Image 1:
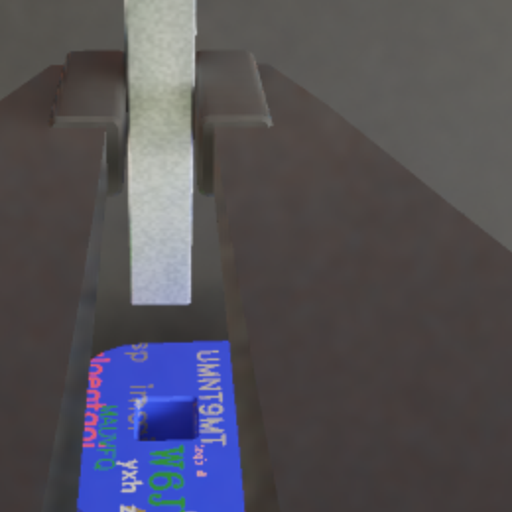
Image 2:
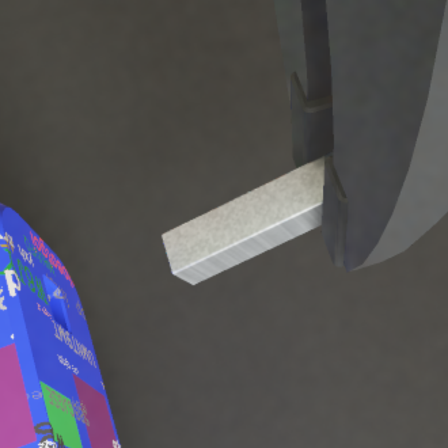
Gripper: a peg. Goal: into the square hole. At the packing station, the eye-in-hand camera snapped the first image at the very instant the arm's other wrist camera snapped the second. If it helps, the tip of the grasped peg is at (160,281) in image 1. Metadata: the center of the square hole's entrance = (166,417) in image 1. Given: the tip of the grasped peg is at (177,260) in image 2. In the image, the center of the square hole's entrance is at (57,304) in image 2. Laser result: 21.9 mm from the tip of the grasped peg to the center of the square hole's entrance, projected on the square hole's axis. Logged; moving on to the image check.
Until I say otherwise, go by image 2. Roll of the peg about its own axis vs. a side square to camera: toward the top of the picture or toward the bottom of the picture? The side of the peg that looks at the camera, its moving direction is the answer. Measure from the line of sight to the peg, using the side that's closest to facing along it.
up
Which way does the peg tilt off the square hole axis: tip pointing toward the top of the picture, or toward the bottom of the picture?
down
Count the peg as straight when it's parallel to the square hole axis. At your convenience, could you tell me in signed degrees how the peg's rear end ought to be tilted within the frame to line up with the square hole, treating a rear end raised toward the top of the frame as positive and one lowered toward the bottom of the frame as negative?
-5°
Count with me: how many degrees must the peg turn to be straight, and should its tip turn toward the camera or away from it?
15 degrees, toward the camera.
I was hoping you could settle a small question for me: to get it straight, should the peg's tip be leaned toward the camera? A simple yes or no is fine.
Yes
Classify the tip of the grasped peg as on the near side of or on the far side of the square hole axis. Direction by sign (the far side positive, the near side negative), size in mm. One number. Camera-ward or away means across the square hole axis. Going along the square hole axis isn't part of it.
0
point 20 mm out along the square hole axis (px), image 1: (160,293)
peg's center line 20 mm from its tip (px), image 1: (160,172)
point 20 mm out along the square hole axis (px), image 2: (167,263)
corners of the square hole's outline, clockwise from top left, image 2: (43,275), (60,292), (71,332), (54,318)
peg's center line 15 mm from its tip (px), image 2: (252,224)
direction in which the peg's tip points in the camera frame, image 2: [-0.89, 0.41, 0.19]
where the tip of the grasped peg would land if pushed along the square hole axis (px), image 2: (57,304)
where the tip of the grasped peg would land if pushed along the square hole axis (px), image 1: (166,417)
